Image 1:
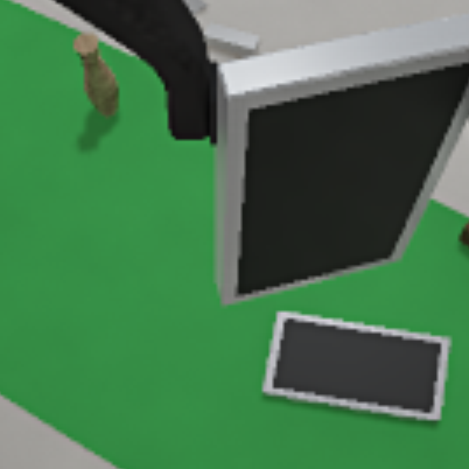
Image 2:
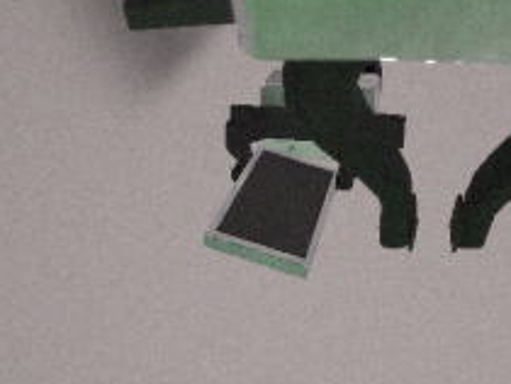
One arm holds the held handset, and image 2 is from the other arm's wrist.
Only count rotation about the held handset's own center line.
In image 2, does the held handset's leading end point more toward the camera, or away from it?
toward
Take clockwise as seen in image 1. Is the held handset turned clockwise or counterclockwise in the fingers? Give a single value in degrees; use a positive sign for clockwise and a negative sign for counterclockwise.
-15
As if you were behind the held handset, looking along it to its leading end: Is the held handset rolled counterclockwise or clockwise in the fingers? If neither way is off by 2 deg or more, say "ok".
counterclockwise
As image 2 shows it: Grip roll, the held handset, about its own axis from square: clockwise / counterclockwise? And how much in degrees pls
15 deg clockwise
